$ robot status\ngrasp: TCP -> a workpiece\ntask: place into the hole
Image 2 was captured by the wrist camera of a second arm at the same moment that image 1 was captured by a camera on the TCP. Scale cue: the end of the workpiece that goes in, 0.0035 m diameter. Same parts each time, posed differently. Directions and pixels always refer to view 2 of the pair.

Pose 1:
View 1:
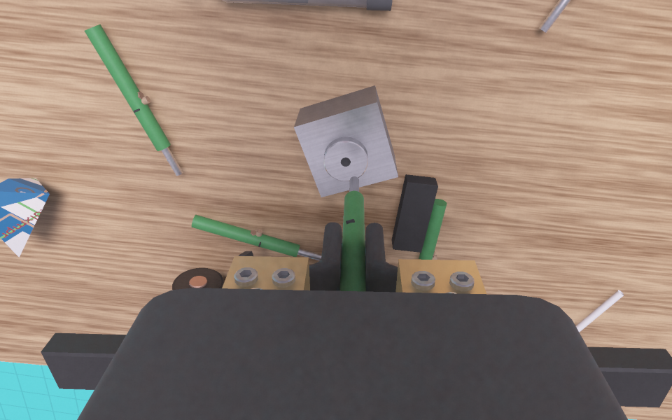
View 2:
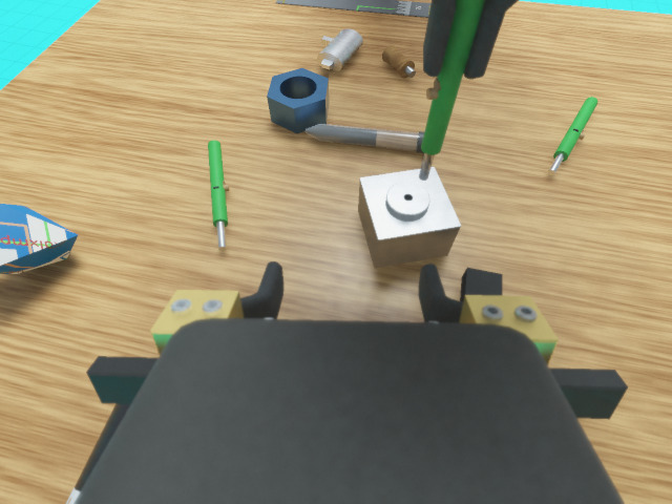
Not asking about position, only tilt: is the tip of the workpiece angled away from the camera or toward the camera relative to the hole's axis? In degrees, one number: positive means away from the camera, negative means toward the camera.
0
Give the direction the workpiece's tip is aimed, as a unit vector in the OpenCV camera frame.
[0.01, 0.54, 0.84]

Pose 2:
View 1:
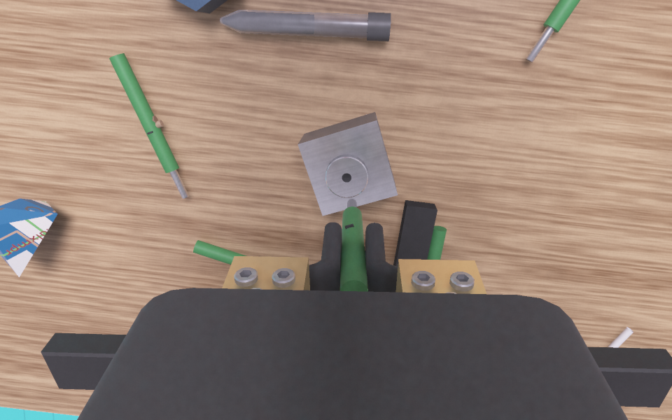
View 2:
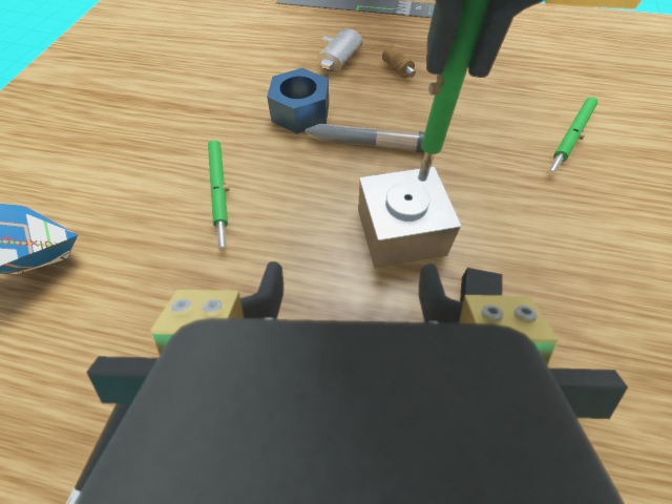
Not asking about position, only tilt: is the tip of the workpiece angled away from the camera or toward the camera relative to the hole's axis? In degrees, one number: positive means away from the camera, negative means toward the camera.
-2
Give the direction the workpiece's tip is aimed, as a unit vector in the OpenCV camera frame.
[-0.02, 0.56, 0.83]

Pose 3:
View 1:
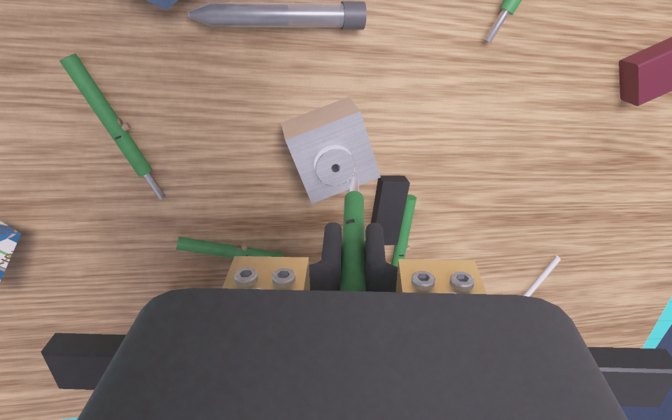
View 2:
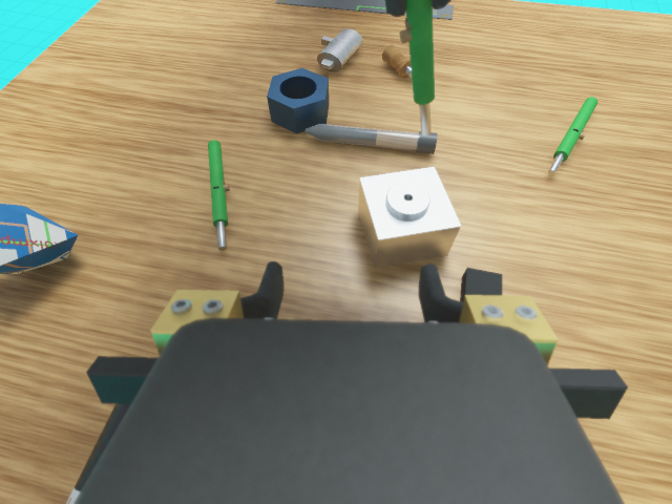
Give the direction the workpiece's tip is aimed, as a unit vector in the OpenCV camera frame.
[0.24, 0.52, 0.82]
